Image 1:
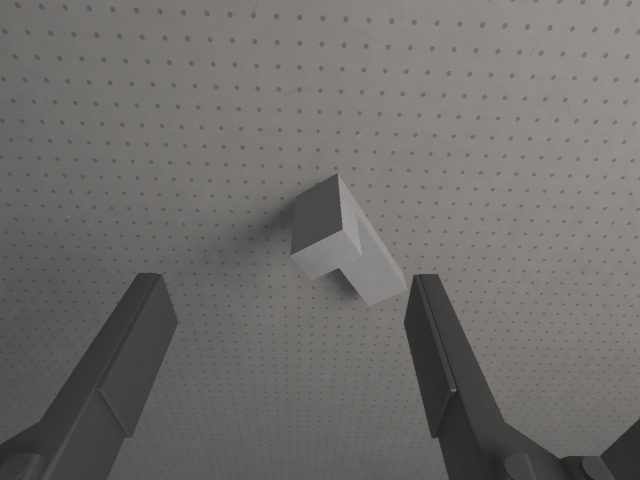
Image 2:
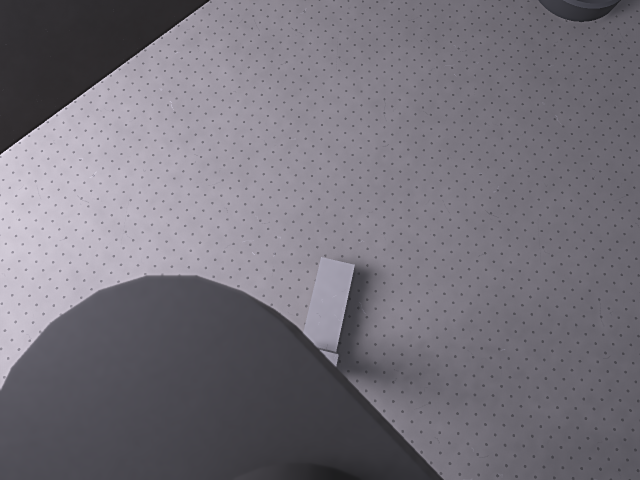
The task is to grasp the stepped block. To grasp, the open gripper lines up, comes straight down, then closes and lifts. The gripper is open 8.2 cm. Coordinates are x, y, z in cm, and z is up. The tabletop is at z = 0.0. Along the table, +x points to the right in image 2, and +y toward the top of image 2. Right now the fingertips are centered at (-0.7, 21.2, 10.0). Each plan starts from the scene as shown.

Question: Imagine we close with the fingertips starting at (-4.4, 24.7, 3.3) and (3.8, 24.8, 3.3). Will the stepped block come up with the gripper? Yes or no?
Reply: Yes

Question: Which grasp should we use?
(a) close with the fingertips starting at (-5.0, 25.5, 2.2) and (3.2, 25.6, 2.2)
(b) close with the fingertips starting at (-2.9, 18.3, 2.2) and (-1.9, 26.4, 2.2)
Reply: (b)

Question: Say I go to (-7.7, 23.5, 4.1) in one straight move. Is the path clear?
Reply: Yes
